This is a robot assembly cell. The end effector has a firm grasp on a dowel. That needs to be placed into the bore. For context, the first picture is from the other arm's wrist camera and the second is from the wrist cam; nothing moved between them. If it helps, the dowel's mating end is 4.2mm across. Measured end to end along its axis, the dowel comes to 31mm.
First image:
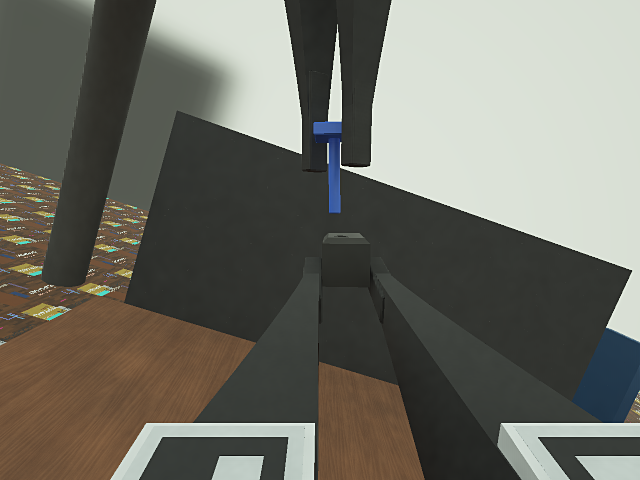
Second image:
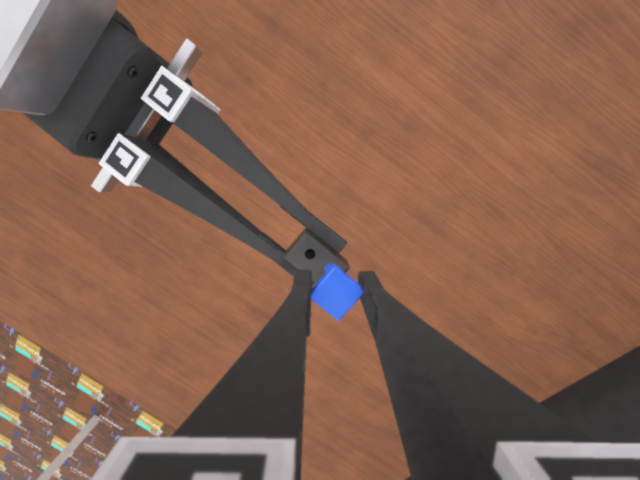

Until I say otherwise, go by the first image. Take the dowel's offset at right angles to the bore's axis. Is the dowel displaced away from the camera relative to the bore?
Yes
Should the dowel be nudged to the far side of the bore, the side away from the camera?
No
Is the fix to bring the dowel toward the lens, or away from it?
Toward the lens, 9 mm.
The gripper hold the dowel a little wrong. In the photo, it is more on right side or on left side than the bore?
Left side
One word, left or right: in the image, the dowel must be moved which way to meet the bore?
right
